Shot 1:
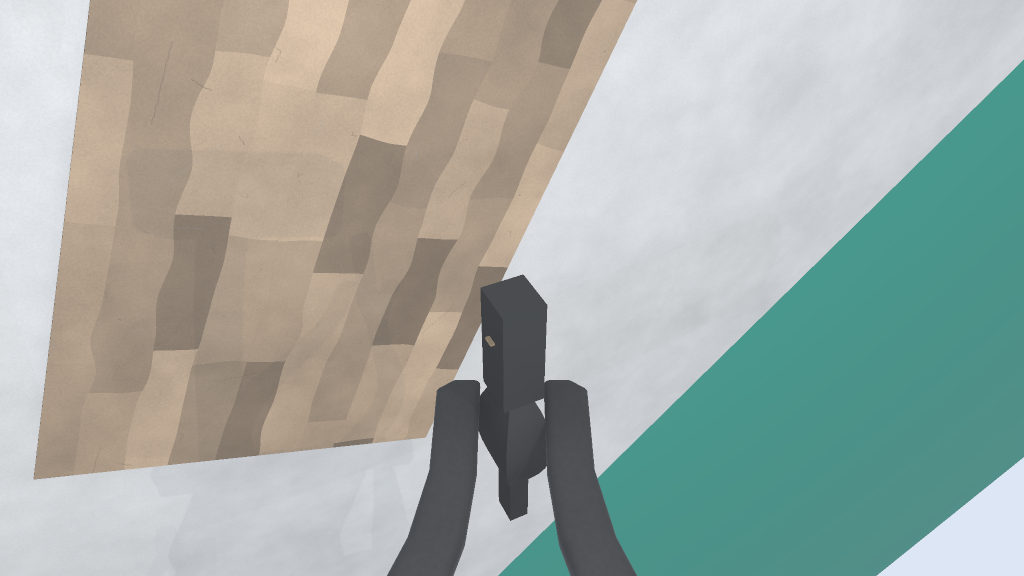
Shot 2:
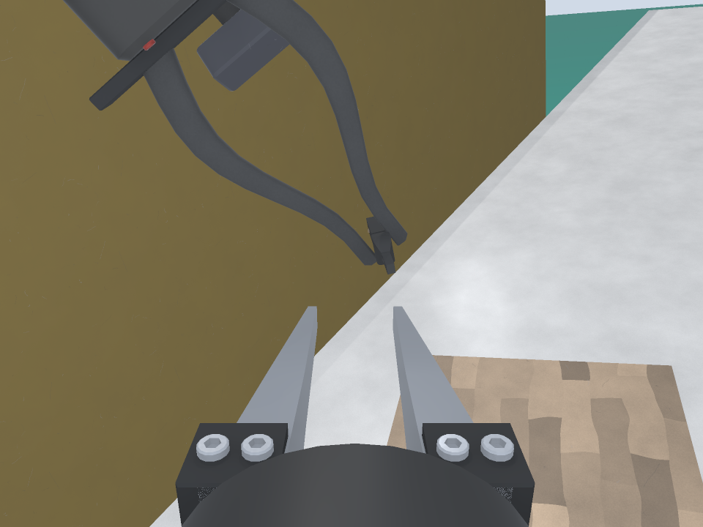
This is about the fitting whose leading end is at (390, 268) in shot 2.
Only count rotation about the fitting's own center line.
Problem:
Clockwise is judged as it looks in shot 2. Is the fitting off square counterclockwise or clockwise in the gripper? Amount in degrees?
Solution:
26 degrees clockwise

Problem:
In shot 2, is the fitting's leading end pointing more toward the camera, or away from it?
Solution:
toward

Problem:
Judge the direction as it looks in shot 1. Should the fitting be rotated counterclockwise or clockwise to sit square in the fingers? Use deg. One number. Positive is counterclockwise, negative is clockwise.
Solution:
-26

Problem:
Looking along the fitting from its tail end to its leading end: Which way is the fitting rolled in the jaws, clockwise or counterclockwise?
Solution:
counterclockwise
